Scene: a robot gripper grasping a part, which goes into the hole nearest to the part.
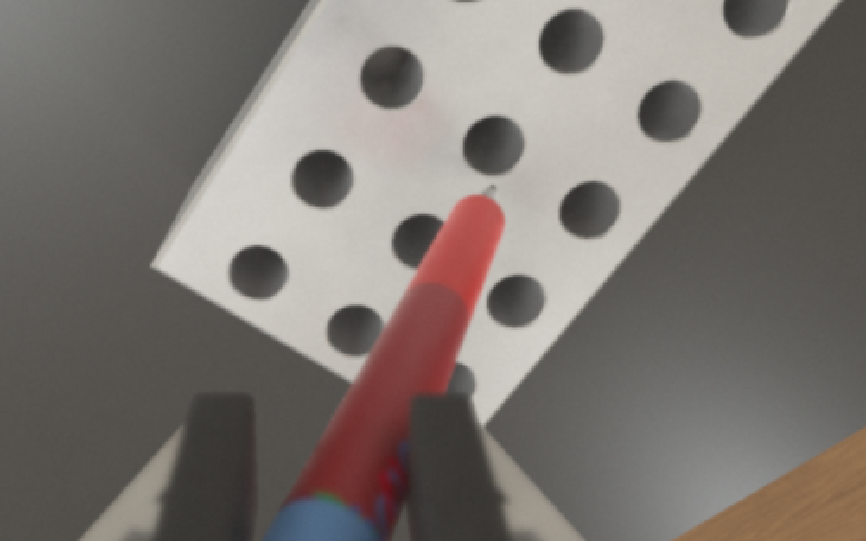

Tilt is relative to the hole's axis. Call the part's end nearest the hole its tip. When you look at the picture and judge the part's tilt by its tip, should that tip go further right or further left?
The tip should go further left.
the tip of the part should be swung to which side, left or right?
left
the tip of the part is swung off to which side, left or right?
right
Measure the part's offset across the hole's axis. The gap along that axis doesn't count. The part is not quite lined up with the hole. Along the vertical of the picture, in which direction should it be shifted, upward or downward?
Upward
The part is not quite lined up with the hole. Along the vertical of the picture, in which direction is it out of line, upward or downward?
Downward
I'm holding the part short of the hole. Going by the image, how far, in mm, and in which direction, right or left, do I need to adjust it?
1 mm, right
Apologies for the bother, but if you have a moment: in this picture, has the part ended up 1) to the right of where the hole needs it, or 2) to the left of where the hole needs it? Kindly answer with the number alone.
2
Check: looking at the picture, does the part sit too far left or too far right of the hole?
Too far left
